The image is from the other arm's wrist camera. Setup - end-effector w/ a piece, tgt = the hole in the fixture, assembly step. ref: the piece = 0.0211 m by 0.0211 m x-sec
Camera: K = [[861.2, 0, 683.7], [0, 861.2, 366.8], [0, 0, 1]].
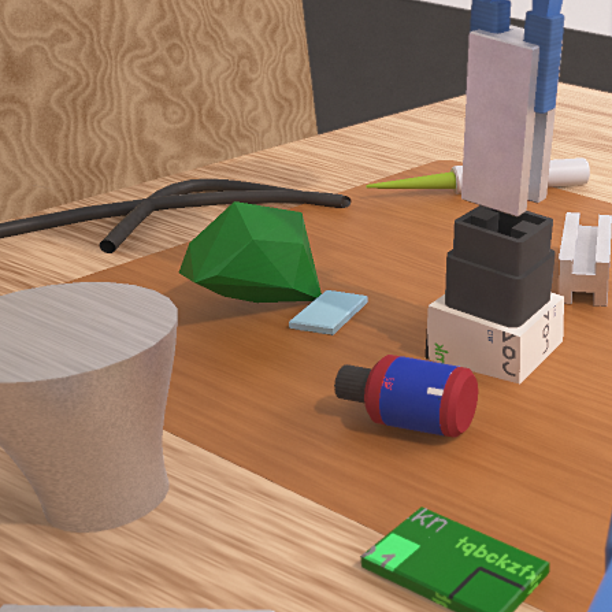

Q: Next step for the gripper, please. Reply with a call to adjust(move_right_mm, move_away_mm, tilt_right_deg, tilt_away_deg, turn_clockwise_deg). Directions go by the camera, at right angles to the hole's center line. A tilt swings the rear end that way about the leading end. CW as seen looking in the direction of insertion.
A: adjust(0.7, 1.3, 0, 0, 0)
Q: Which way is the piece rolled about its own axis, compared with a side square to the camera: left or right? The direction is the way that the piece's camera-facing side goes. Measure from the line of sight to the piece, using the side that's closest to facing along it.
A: left
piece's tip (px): (504, 199)
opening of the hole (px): (505, 220)
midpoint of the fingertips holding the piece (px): (511, 100)
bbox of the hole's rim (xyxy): [465, 203, 543, 238]
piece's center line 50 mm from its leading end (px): (516, 49)
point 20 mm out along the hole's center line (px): (509, 165)
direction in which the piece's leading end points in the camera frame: [-0.18, 0.84, 0.52]
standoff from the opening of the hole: 8.2 mm
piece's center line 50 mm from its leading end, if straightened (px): (516, 49)
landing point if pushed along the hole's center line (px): (502, 221)
